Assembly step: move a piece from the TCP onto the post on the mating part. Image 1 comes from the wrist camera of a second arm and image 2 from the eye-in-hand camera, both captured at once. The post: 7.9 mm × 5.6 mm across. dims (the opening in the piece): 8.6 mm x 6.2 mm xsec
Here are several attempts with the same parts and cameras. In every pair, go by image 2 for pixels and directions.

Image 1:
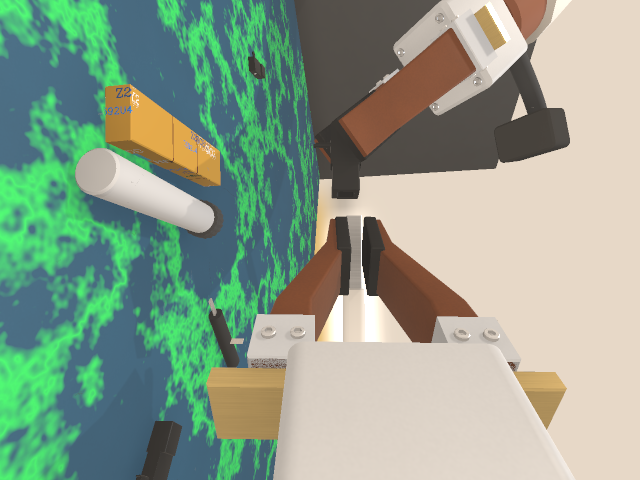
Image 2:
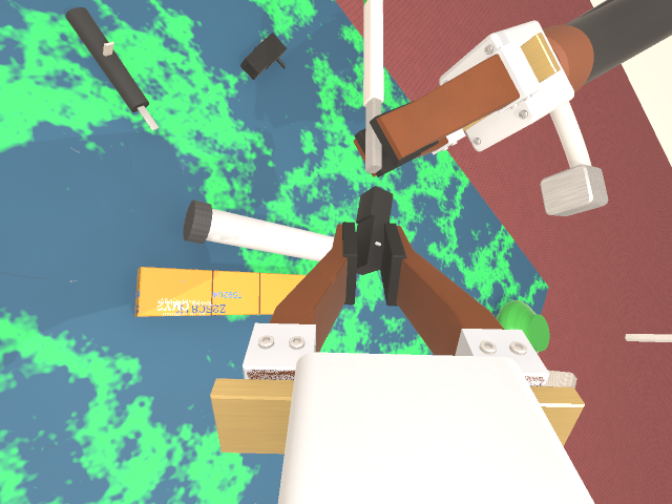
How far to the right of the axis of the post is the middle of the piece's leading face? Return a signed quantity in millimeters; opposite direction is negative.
+1.5
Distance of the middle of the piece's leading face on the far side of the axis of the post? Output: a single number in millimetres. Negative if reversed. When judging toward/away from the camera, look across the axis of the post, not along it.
+6.6
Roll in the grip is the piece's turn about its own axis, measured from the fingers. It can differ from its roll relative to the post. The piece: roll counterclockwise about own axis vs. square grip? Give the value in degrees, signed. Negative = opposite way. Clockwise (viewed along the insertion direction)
-28
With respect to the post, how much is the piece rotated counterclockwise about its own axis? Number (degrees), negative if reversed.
0
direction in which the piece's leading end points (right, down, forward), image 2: [0.18, -0.93, 0.33]

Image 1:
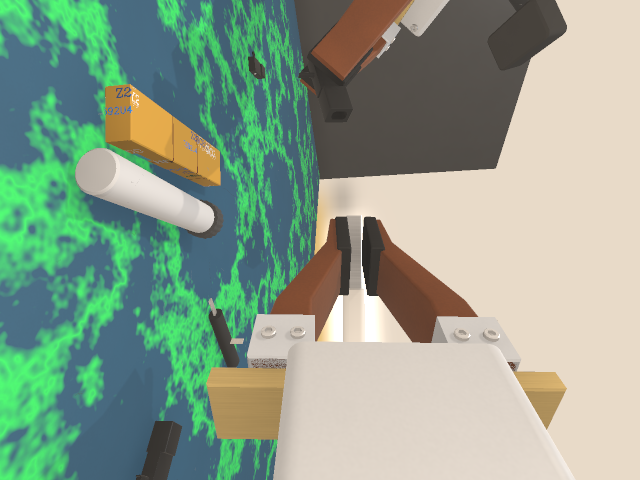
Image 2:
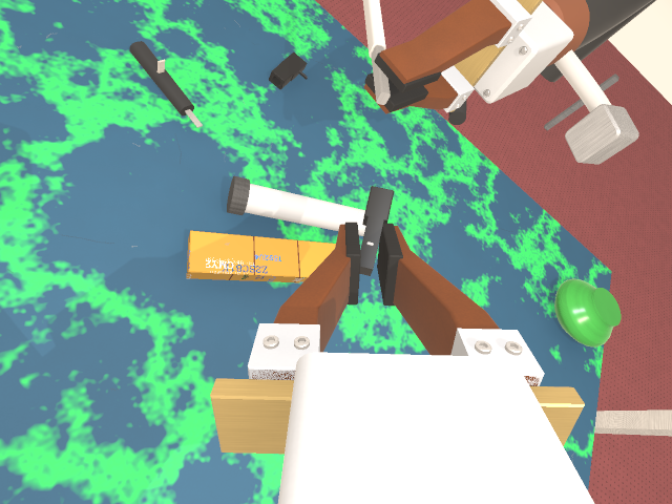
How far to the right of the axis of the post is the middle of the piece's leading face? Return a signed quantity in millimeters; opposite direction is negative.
-6.4
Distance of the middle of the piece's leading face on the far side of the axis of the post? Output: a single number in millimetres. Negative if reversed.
+5.2
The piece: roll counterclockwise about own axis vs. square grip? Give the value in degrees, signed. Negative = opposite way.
+1
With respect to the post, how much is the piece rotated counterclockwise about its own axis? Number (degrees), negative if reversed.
+18
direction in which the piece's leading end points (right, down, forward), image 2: [0.23, -0.94, 0.25]

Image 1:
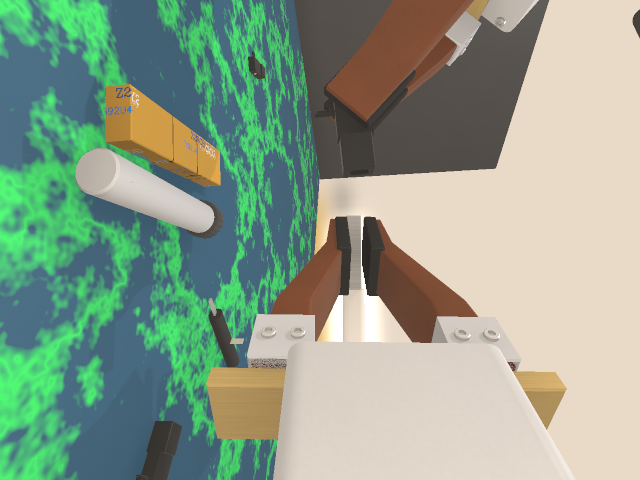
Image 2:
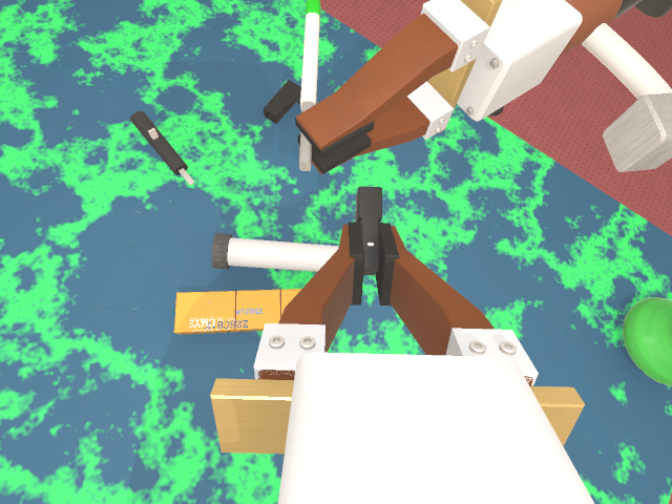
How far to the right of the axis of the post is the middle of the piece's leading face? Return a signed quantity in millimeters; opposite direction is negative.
+30.9
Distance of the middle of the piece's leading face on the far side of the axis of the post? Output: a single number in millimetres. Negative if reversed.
+0.9
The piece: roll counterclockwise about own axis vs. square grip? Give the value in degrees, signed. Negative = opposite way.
-2
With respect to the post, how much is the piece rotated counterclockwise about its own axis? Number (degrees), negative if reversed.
-2
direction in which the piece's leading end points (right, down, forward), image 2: [0.02, -0.97, 0.24]

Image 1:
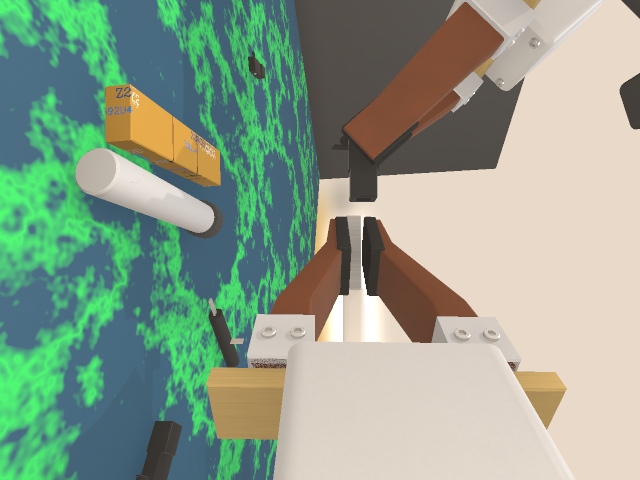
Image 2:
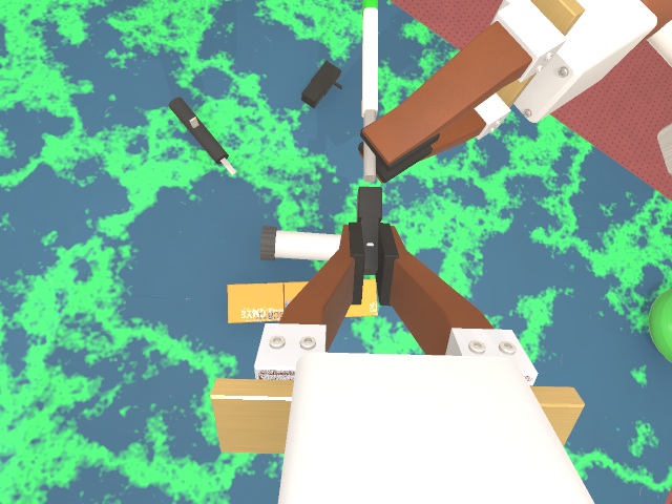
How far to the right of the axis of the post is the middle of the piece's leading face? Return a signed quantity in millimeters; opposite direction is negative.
-0.2
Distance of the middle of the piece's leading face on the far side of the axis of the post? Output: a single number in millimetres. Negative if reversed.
-4.8
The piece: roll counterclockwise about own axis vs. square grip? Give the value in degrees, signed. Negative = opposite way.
0
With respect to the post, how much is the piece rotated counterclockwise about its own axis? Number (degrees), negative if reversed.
0
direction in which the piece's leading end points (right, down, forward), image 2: [0.04, -0.97, 0.23]

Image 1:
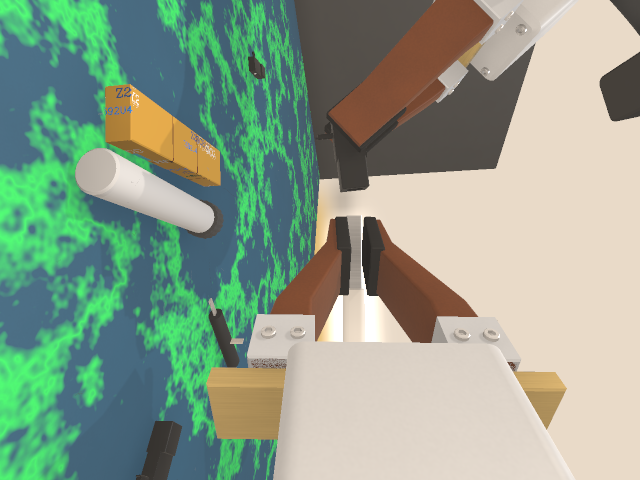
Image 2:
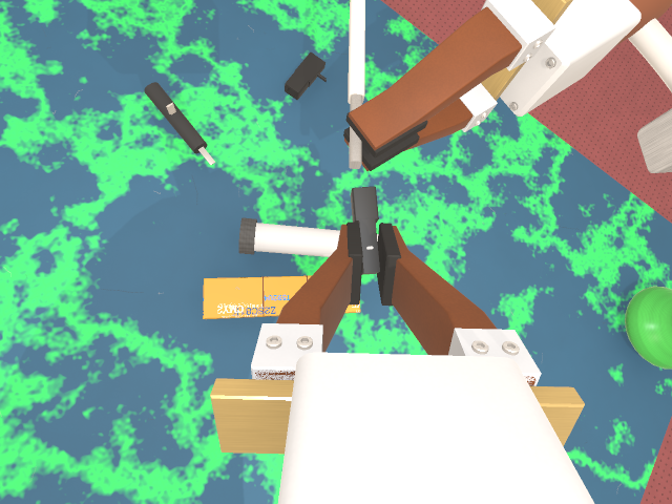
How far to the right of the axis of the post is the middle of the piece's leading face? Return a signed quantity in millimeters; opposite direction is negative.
+3.6
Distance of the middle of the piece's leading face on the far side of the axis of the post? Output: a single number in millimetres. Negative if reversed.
+0.5
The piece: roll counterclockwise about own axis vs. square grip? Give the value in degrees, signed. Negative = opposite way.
0
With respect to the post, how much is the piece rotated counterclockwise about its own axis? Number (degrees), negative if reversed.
+3
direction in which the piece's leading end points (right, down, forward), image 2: [-0.08, -0.99, 0.11]
